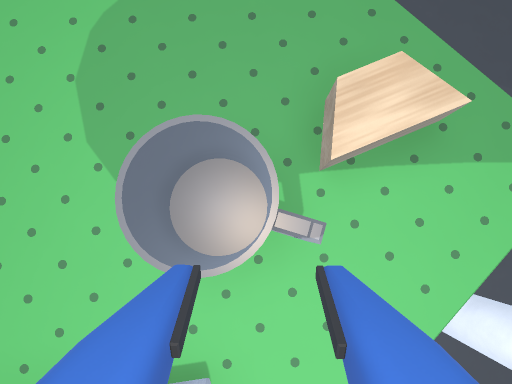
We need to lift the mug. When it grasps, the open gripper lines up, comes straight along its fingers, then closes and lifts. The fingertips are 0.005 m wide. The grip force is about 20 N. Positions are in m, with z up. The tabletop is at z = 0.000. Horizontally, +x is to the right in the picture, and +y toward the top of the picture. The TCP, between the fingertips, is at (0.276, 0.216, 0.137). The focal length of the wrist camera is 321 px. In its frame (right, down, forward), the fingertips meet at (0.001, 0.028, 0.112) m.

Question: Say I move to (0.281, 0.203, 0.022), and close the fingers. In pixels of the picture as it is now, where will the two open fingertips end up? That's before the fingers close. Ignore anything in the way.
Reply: (236, 267) and (293, 267)

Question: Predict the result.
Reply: The fingers miss it, and close on air.
